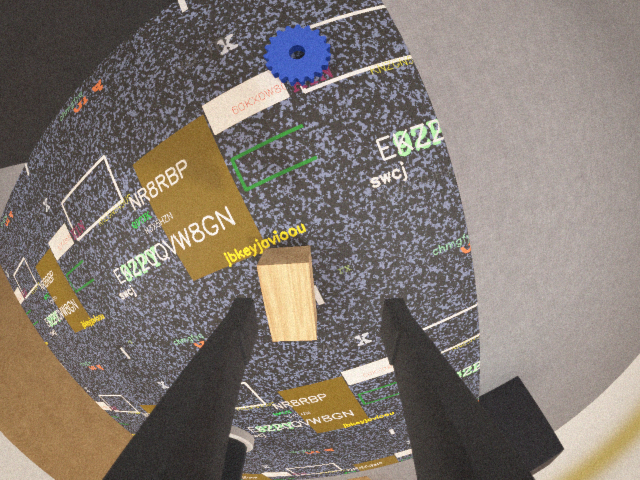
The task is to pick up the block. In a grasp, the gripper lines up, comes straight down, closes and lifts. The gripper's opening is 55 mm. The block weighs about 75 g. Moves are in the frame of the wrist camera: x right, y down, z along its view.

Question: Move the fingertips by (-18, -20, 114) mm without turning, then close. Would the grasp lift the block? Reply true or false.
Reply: false

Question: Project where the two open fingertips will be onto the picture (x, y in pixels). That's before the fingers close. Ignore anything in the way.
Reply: (267, 255) and (330, 255)

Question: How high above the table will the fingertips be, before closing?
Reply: 17 mm
